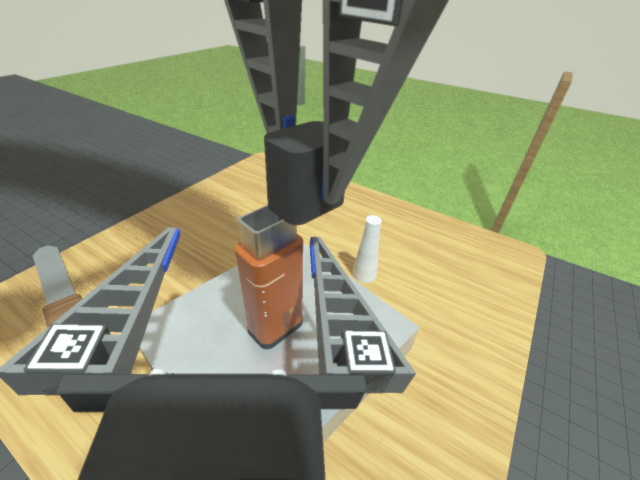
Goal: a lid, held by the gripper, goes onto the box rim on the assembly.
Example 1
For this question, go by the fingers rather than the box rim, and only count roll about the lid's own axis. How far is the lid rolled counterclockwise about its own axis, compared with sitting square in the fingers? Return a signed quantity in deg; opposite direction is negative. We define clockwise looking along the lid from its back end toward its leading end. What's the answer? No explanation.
0.0

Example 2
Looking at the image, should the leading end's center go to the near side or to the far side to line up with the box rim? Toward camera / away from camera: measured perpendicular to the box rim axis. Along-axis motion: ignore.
far side

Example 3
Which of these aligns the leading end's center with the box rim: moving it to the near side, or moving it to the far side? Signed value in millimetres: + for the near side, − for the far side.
-4

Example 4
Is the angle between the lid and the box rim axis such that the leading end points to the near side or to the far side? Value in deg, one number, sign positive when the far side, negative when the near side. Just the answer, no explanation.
-0.6

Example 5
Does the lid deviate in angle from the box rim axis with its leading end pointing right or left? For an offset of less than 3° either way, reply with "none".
none

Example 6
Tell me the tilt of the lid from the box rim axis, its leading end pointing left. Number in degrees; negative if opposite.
0.7

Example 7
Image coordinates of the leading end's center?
(306, 204)

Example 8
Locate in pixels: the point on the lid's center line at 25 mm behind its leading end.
(308, 147)

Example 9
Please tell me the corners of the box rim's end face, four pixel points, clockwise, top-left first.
(235, 218), (278, 199), (298, 213), (255, 234)

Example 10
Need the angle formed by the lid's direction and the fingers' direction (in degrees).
0.9°

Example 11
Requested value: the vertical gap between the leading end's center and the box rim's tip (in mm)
9 mm

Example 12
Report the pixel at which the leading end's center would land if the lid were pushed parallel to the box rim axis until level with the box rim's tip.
(306, 220)

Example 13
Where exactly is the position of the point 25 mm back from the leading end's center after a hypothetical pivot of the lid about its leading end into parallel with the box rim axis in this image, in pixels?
(307, 147)
